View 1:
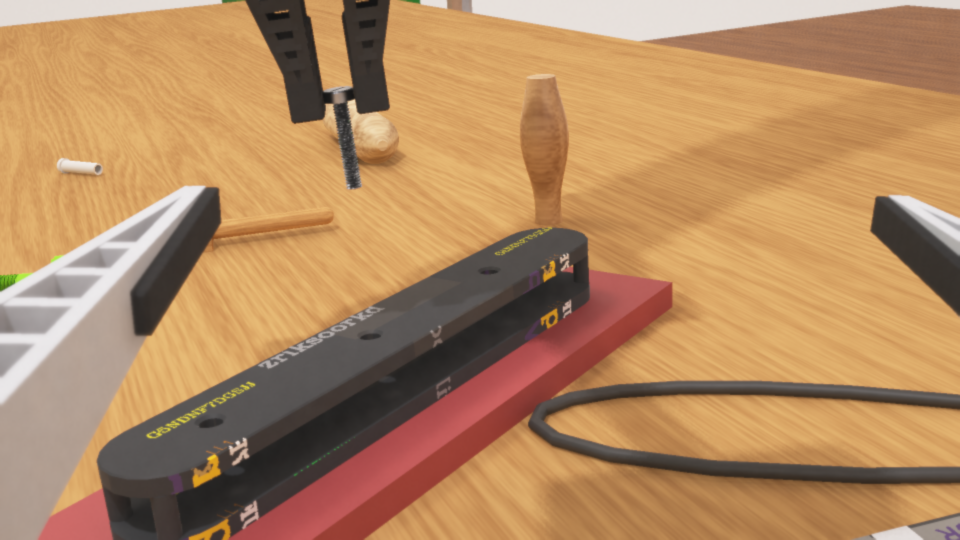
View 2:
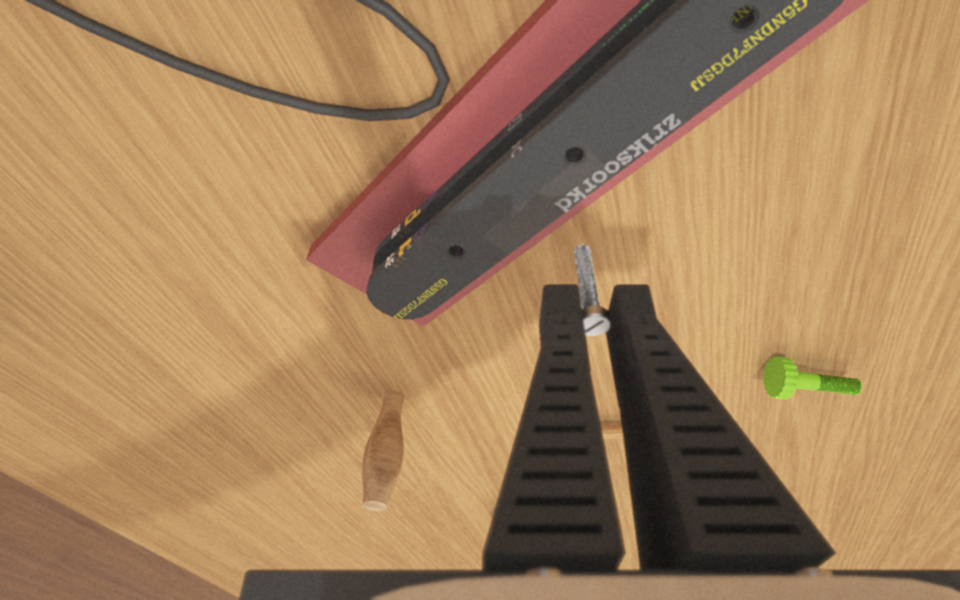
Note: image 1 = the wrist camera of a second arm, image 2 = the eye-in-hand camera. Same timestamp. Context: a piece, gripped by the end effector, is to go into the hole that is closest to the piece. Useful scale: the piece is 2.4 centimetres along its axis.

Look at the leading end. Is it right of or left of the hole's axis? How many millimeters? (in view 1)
0.2 mm right
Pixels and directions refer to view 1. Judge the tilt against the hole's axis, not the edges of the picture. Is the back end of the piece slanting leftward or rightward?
It slants leftward.
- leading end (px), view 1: [354, 187]
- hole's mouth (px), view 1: [370, 334]
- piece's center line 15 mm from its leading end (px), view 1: [344, 127]
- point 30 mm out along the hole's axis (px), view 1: [357, 222]
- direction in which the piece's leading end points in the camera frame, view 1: [0.12, 0.94, 0.32]
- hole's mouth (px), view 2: [574, 156]
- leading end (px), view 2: [581, 249]
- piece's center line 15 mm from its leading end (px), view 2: [589, 295]
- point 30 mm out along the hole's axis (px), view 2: [580, 225]
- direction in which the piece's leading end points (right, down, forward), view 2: [0.00, -0.75, 0.66]
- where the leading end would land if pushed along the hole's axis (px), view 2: [574, 156]
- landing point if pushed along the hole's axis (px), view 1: [370, 334]
